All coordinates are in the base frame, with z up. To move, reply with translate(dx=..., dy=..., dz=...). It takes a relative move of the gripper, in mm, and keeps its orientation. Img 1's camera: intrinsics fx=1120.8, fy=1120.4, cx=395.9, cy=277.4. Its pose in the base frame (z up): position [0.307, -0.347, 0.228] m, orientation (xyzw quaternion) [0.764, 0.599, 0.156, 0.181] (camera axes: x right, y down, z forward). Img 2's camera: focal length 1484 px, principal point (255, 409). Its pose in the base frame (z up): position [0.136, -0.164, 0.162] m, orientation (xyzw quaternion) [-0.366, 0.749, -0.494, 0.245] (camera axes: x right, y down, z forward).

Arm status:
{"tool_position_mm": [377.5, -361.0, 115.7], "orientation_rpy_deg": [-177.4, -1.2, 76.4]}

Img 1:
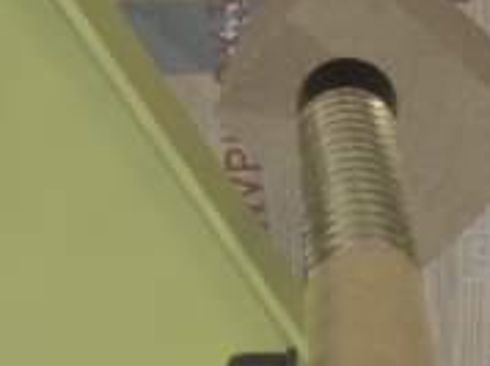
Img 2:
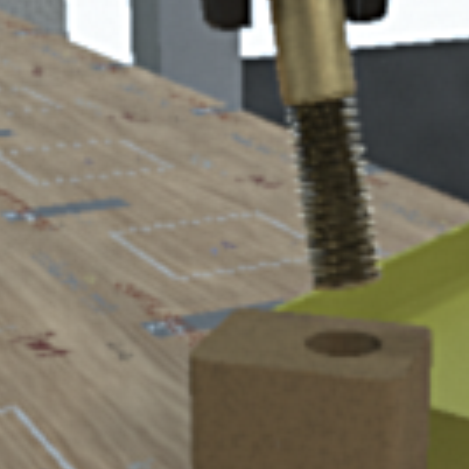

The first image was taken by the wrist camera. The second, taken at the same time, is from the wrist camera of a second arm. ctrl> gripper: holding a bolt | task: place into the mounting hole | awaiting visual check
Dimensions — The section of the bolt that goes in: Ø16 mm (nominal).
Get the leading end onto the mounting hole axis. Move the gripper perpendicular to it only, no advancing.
translate(dx=0.9, dy=-0.2, dz=0.0)
